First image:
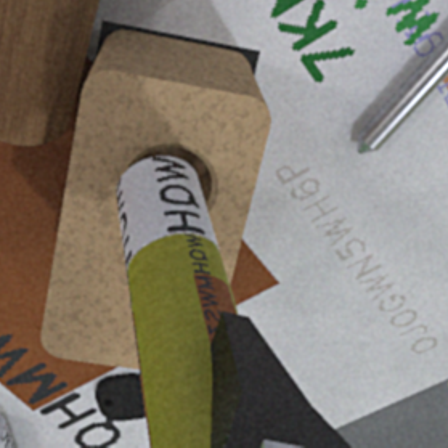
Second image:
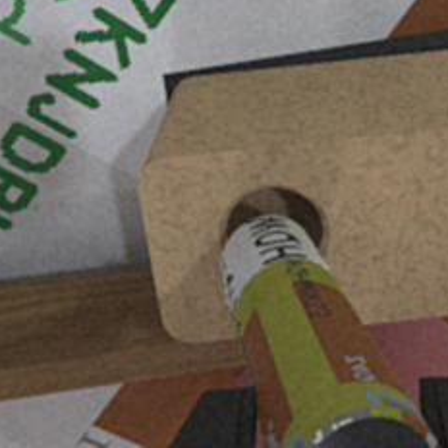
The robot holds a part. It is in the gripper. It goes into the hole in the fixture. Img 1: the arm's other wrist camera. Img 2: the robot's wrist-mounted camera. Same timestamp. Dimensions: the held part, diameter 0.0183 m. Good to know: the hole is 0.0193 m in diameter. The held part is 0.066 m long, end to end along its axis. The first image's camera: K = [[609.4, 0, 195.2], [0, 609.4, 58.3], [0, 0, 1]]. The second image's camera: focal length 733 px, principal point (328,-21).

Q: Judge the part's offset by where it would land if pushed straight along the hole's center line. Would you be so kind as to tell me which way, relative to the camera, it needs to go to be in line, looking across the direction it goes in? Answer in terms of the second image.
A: Toward the camera

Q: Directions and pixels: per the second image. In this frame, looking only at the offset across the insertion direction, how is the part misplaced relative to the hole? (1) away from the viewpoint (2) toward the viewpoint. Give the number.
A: 1

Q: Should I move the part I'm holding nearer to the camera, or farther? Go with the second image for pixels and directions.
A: I should move it nearer.

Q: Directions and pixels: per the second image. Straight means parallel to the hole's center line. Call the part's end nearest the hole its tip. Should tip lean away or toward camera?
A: toward

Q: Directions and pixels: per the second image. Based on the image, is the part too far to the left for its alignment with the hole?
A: Yes

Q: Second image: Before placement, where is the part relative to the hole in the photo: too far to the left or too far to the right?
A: It's too far to the left.

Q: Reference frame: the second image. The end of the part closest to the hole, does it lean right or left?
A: It leans left.
